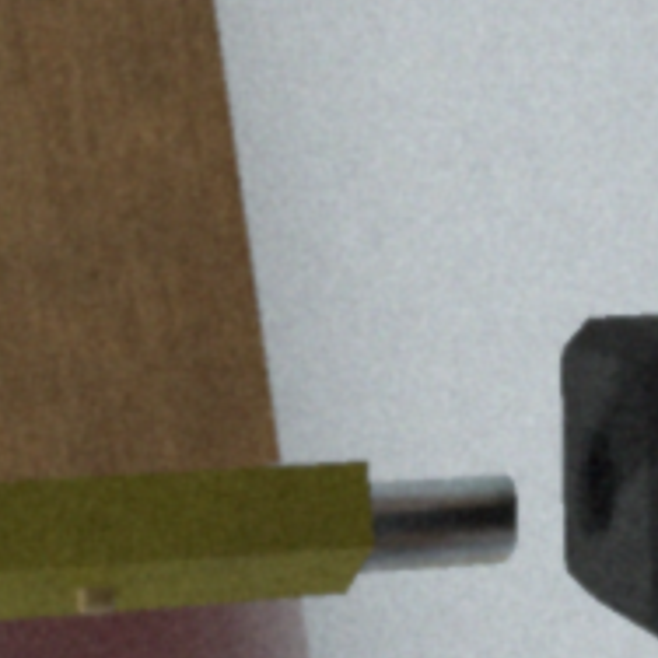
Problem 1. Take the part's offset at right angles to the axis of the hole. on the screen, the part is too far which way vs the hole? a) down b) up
a
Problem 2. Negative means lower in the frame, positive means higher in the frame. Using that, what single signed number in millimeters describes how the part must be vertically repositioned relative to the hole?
+1.7 mm
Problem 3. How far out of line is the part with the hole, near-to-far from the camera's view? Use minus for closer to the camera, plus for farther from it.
+4.2 mm
